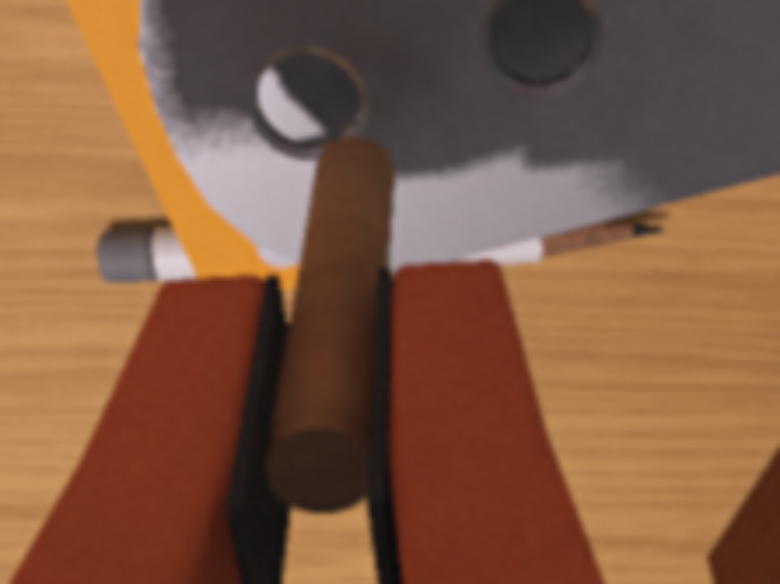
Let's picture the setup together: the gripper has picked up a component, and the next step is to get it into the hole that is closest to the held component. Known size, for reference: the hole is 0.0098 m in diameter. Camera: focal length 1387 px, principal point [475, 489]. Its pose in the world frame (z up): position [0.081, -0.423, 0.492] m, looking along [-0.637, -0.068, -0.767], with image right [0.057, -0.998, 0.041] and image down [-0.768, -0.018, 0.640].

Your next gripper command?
Shift the component 4.9 mm to the left and 1.6 mm nearer to the camera. Then push it straight in.
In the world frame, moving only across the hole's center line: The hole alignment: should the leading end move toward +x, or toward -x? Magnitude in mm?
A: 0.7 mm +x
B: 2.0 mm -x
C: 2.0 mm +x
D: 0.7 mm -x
C
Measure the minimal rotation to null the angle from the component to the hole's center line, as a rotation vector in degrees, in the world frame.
[2, -1, 0]
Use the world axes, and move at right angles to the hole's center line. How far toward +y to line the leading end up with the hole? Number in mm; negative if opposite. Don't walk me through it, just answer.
4.7
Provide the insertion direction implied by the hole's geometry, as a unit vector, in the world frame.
[0.00, 0.00, -1.00]
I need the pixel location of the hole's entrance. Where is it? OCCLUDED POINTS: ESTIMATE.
[308, 105]
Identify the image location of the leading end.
[355, 174]
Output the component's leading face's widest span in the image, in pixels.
81 px
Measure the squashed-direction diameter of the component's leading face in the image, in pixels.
73 px
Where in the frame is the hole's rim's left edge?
[256, 99]
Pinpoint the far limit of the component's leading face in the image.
[351, 209]
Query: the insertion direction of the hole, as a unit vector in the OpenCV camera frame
[-0.04, -0.64, 0.77]
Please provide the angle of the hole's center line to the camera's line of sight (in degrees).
25°
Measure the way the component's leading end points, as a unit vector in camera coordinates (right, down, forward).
[-0.01, -0.63, 0.78]
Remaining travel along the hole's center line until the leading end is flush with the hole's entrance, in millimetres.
9.7 mm
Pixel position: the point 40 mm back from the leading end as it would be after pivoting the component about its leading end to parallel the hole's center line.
[340, 443]
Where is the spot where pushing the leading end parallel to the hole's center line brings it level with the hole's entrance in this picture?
[357, 127]
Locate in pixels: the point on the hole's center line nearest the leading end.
[302, 151]
